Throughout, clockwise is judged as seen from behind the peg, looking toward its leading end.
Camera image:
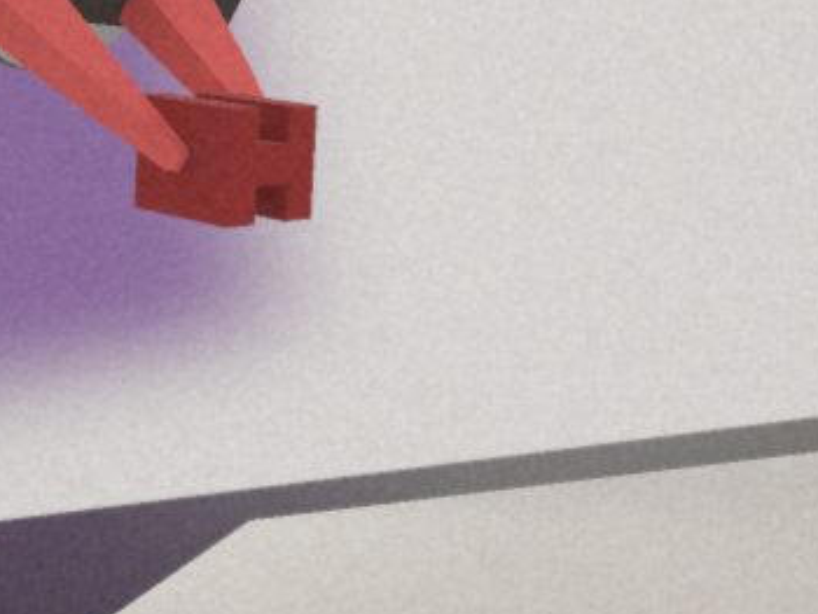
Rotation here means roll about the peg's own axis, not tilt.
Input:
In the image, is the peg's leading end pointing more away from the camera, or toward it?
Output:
Toward

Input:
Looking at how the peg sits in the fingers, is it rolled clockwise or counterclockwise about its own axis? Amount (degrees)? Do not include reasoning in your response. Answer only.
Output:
Clockwise, 4°
